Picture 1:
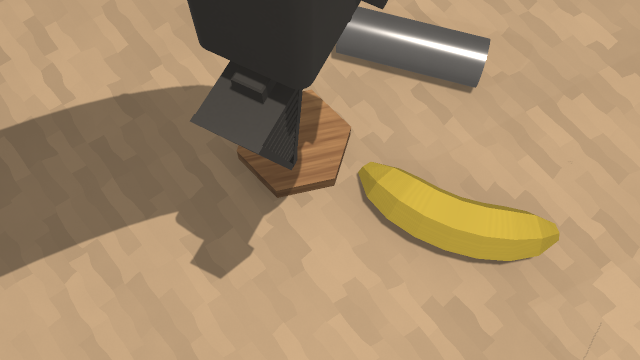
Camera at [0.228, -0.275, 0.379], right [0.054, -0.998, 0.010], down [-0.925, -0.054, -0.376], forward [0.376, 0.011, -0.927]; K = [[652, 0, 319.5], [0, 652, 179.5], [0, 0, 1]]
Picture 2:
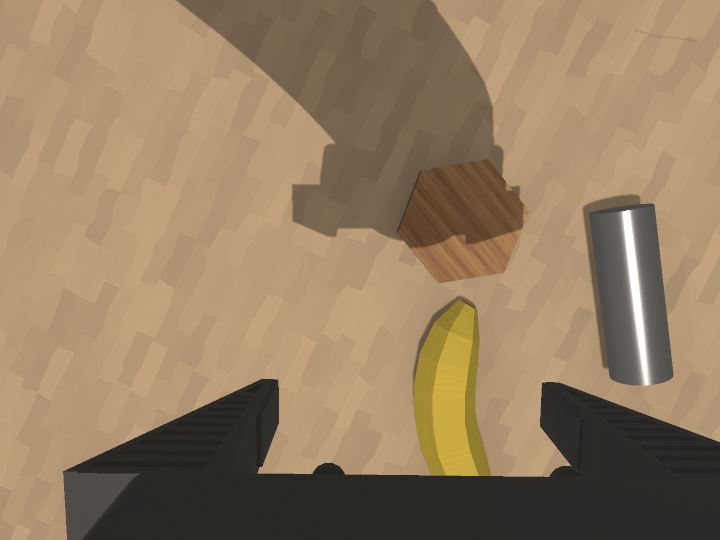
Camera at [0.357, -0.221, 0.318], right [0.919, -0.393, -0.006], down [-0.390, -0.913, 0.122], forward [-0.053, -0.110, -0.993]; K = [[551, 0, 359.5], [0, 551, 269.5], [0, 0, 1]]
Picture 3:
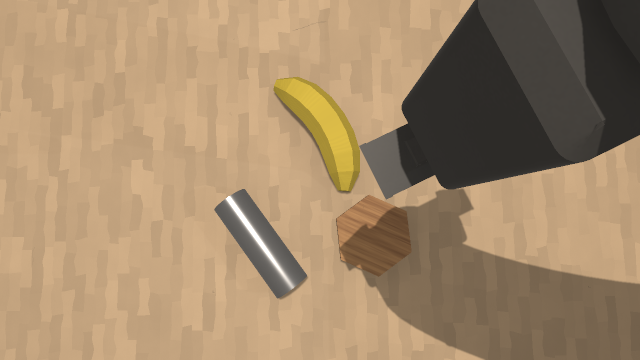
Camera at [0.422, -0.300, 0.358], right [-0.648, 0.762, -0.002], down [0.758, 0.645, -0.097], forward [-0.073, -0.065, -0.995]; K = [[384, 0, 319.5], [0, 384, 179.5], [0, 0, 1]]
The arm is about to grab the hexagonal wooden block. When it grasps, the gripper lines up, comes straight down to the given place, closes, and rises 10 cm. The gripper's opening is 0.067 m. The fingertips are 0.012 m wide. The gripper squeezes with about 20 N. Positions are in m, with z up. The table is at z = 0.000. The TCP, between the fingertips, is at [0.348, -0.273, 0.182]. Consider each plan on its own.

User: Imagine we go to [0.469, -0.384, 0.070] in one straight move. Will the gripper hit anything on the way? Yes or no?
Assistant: No

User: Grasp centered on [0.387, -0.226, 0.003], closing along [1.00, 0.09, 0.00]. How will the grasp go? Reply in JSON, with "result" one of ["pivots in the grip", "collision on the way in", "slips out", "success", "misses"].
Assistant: {"result": "collision on the way in"}

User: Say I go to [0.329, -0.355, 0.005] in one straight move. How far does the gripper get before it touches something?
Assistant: About 0.170 m

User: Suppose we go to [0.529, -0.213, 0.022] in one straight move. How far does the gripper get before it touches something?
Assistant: All the way

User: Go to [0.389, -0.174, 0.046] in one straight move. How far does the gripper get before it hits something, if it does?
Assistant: All the way
